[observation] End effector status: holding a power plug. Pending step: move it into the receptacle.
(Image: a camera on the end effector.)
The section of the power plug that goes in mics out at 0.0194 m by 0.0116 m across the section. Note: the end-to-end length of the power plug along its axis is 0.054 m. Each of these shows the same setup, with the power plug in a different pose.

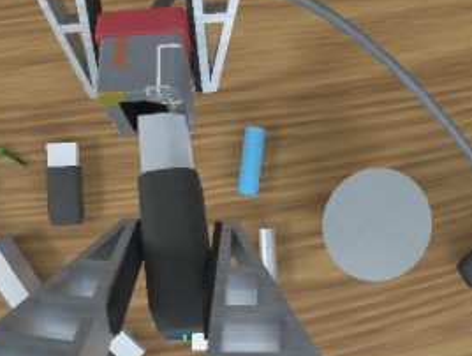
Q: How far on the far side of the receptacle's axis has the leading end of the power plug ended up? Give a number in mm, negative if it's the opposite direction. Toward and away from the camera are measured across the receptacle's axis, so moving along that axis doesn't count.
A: -0.7
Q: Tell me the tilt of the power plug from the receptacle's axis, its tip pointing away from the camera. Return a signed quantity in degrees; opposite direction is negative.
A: 3
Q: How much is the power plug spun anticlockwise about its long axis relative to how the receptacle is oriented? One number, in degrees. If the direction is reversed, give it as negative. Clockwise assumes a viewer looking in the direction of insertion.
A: -1
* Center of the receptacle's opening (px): (148, 116)
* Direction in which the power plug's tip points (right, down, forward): [-0.14, -0.82, 0.56]

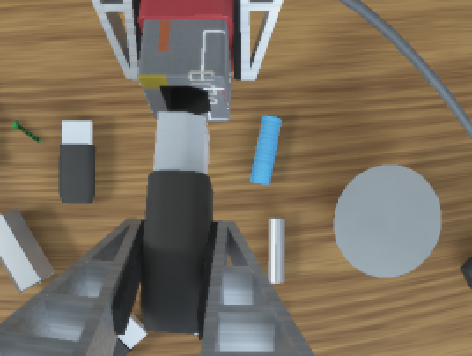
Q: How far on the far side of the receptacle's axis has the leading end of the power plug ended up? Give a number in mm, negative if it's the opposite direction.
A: 0.0
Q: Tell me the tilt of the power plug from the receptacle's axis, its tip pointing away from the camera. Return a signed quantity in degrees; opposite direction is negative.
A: 0
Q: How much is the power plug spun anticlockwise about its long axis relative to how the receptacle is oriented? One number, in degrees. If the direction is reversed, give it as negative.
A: 0
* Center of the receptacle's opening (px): (186, 101)
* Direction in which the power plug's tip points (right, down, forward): [0.02, -0.86, 0.51]

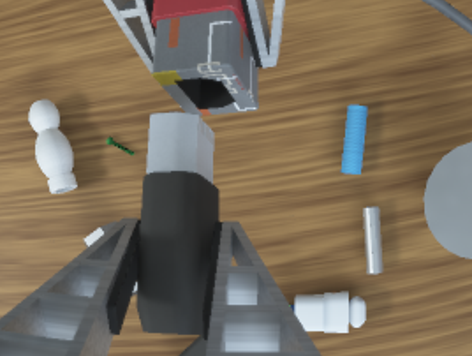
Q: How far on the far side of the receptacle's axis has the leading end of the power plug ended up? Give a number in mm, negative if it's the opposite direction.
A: -3.4
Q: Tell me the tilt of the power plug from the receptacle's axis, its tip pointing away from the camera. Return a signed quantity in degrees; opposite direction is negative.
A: -2
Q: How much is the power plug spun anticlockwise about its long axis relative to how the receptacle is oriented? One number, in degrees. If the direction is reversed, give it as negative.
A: -1
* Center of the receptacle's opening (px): (207, 93)
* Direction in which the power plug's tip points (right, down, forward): [0.01, -0.87, 0.49]

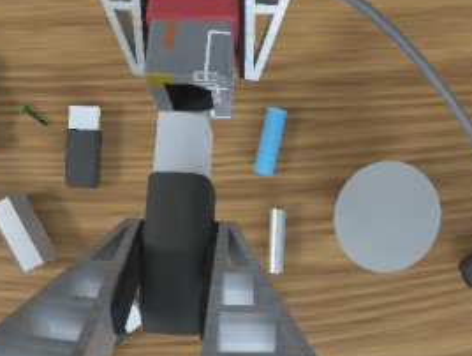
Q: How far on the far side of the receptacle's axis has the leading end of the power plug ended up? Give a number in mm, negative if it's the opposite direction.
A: -4.9
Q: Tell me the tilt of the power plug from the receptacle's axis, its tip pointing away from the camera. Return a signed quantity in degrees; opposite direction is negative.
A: -1
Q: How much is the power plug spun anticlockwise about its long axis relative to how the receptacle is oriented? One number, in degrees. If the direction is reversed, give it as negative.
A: 2
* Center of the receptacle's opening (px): (190, 98)
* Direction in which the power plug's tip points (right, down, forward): [0.04, -0.88, 0.47]

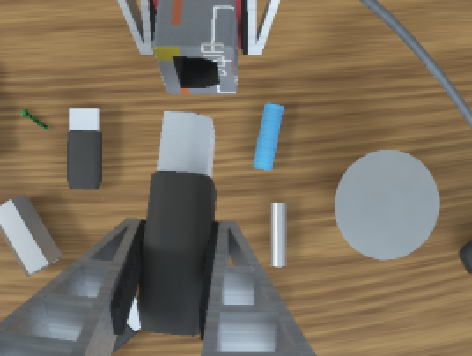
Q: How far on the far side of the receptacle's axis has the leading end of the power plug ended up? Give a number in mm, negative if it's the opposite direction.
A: -7.4
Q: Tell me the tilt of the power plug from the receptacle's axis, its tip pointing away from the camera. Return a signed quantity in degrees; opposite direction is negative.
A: -2
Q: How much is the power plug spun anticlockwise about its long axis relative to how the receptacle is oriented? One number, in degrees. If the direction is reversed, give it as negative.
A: 0
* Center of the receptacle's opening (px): (197, 73)
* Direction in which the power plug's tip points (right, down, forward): [0.07, -0.87, 0.48]

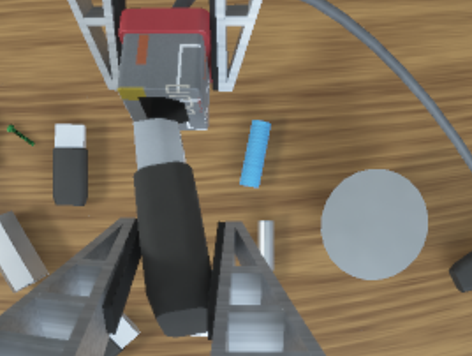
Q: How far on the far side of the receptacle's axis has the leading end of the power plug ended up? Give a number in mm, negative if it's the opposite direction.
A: 1.7
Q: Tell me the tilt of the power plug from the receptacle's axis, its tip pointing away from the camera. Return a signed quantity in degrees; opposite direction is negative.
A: 19
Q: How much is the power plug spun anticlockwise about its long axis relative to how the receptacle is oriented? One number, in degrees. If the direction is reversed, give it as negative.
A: 0
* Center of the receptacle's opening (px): (165, 111)
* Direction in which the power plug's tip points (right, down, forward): [-0.18, -0.66, 0.73]
